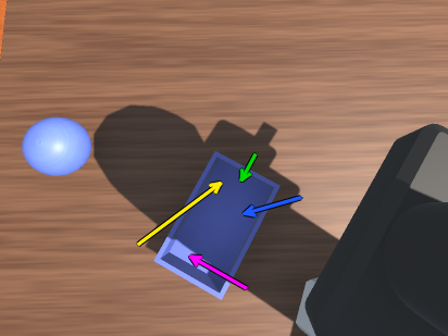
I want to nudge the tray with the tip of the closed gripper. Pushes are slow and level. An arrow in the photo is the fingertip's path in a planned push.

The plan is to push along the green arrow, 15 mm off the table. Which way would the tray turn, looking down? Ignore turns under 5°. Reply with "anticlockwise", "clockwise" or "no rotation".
no rotation
